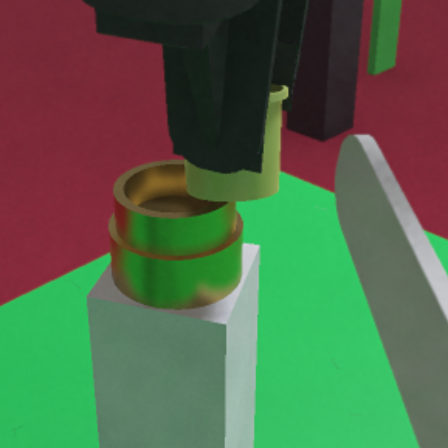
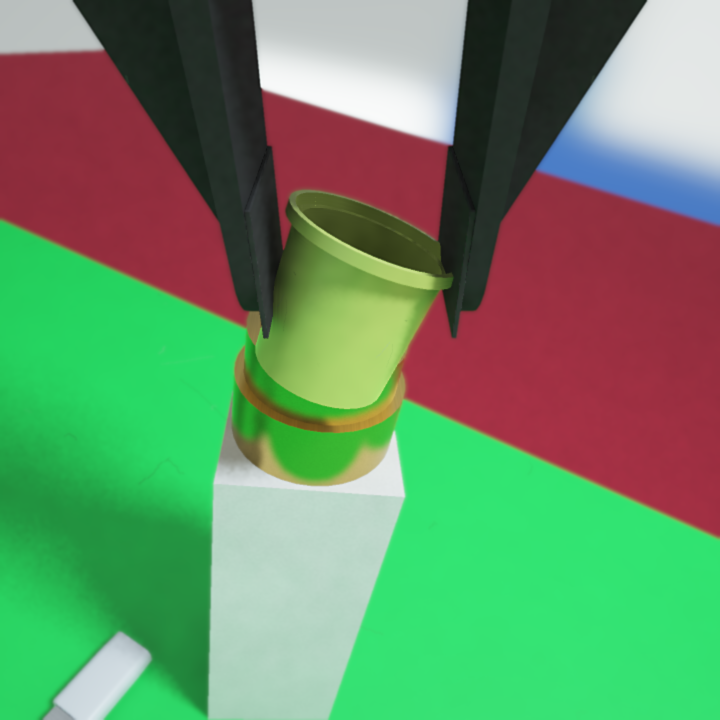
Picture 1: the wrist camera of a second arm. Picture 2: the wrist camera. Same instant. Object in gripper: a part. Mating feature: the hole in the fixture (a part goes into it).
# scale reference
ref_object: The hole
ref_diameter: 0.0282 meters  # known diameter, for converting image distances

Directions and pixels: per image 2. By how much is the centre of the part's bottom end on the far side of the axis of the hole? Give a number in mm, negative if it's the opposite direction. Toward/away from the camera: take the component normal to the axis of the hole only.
-17.0

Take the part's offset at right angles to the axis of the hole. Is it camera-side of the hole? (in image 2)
Yes.

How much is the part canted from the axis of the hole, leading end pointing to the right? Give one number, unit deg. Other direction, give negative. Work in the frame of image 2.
-11.8

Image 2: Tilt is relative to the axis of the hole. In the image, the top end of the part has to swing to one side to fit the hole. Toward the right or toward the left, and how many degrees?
Toward the left, 11.8°

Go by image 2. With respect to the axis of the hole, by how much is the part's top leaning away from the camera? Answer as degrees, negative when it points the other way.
6.7

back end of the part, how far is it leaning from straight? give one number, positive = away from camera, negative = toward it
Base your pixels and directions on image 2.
+6.7°

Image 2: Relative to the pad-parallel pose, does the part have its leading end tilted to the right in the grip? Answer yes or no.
No
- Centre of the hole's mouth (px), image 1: (174, 187)
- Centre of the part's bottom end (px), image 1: (232, 189)
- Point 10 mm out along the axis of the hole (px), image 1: (173, 154)
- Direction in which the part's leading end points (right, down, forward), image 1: [0.06, 0.97, 0.22]
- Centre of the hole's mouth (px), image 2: (329, 328)
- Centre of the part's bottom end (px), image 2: (320, 365)
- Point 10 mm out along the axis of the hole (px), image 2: (336, 286)
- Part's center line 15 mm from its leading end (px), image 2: (351, 293)
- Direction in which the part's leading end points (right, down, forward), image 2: [-0.38, 0.80, 0.46]
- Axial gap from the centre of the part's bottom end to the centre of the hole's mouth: 2.9 mm
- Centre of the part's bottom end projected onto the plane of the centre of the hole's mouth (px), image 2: (318, 378)
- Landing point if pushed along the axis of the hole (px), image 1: (232, 199)

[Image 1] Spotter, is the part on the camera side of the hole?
Yes

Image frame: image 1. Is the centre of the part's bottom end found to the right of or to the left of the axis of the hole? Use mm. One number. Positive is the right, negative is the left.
15.5

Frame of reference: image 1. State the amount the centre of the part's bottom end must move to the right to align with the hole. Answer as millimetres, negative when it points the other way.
-15.5
